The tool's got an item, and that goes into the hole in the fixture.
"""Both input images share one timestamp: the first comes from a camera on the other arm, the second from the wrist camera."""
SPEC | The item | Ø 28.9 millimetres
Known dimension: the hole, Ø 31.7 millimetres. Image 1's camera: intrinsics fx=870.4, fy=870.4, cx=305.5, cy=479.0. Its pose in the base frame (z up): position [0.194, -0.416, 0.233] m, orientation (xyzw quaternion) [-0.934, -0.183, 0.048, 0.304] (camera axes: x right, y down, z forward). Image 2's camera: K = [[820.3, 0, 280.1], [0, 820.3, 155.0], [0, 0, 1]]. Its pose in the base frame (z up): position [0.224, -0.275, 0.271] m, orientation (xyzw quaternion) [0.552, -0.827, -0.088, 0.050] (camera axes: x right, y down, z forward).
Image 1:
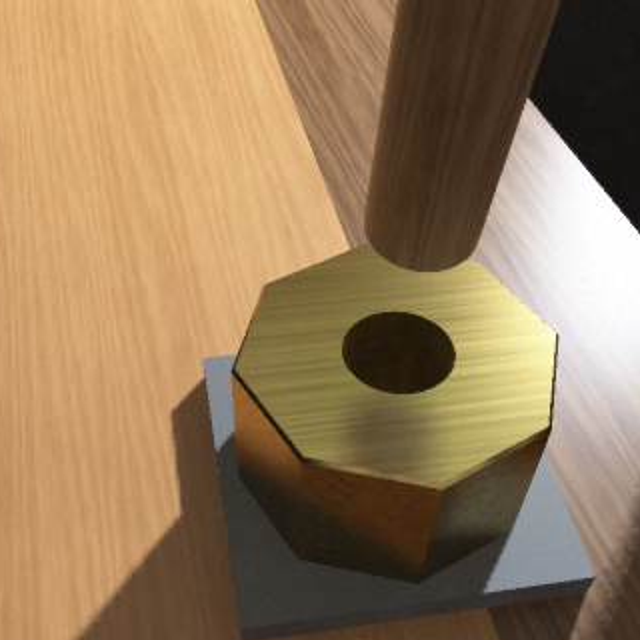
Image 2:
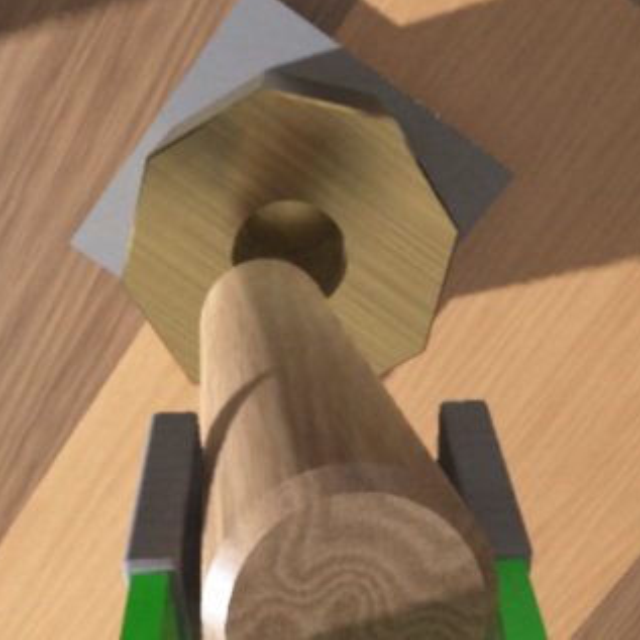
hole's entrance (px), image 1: (398, 351)
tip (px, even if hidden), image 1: (420, 230)
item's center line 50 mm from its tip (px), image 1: (463, 56)
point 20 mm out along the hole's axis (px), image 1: (406, 296)
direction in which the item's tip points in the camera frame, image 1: [-0.05, 0.43, 0.90]
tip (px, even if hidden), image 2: (264, 319)
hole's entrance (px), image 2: (289, 257)
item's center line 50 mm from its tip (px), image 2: (287, 394)
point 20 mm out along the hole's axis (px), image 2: (289, 283)
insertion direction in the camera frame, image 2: [0.01, -0.20, 0.98]
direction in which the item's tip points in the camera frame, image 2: [-0.10, -0.05, 0.99]
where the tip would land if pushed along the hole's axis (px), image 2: (268, 267)
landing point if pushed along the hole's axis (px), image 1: (404, 335)
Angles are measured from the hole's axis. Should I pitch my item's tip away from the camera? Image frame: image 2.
No.
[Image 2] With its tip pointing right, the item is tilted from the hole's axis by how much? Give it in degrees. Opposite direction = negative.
-6
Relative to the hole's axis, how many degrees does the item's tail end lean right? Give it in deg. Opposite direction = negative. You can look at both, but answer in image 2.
+6
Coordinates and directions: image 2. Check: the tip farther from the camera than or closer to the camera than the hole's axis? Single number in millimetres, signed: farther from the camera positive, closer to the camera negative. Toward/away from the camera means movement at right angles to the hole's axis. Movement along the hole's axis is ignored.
+3
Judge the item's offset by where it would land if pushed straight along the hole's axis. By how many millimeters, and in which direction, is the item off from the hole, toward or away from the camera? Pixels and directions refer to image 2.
3 mm away from the camera
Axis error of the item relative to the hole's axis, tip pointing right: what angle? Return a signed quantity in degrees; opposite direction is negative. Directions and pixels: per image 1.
-3
